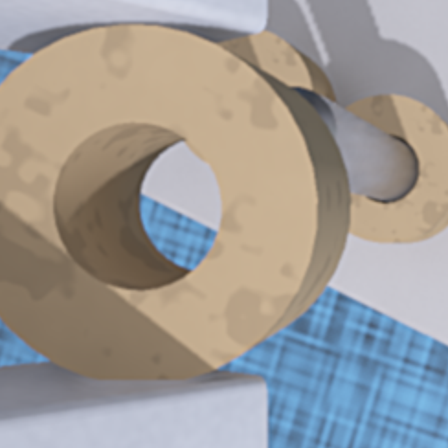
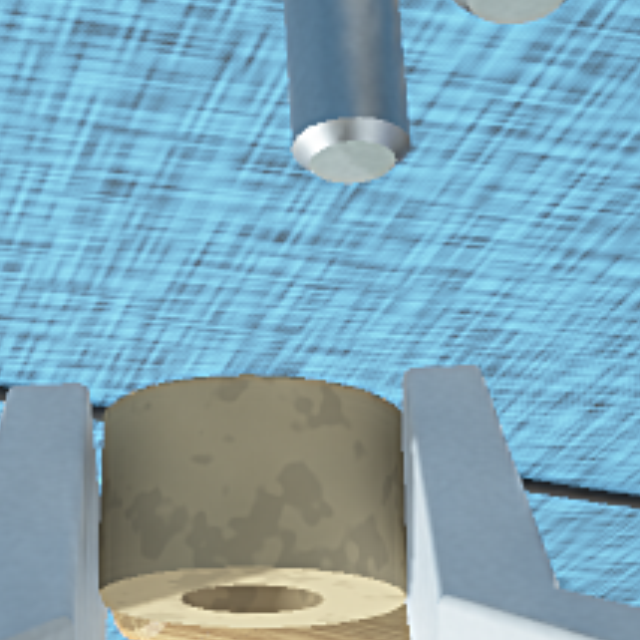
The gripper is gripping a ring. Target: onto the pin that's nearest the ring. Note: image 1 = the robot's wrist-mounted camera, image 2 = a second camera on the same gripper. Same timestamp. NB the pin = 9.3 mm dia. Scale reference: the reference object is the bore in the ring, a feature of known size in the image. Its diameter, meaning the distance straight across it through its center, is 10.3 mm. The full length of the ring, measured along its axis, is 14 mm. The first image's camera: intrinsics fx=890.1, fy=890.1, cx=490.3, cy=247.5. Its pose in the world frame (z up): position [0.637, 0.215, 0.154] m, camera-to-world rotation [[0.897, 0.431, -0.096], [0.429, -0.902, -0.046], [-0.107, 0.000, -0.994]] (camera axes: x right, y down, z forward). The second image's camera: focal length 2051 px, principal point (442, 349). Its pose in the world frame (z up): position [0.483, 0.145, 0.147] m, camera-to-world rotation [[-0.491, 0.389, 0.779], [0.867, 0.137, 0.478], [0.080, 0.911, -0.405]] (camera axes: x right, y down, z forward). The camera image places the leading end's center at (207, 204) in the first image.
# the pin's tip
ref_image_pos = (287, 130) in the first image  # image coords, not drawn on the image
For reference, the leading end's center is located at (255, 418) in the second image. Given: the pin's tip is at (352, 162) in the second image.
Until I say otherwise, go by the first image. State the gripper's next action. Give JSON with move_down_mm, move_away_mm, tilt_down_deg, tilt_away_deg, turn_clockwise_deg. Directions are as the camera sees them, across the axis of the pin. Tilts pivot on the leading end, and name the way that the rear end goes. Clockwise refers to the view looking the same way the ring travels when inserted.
{"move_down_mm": -8.0, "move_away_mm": 2.9, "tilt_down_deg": -2, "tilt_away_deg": 7, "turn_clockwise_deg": 0}
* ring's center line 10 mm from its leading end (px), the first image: (158, 206)
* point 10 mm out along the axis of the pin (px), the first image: (250, 115)
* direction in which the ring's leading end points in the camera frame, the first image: [0.00, -0.06, 1.00]
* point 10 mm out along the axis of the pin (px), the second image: (360, 277)
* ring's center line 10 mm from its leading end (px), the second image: (253, 551)
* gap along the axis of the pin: 20.8 mm
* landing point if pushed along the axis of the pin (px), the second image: (244, 171)
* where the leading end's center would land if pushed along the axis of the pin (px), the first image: (295, 214)
